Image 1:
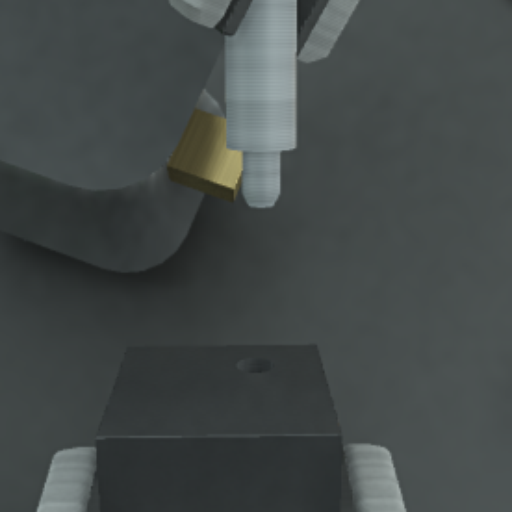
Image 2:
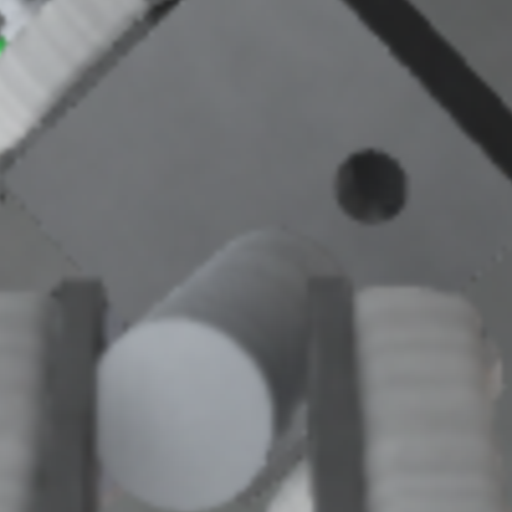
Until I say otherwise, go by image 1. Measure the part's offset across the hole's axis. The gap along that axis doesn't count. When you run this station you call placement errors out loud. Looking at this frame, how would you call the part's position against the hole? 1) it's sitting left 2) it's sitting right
2
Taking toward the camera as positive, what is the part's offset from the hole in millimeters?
1.0 mm
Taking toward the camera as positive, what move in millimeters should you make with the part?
-1.0 mm
